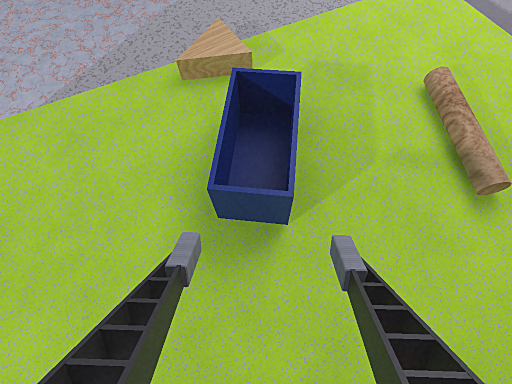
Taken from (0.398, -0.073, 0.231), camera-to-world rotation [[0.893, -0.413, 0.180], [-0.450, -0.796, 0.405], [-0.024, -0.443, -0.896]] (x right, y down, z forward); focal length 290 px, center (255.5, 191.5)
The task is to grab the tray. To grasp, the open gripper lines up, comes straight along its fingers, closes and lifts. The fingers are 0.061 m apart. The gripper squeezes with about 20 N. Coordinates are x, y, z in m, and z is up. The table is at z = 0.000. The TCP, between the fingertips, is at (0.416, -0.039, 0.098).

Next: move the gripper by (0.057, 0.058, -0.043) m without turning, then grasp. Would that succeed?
Yes

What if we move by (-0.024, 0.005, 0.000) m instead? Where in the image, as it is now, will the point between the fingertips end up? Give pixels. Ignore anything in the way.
(213, 256)

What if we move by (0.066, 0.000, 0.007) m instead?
(385, 178)
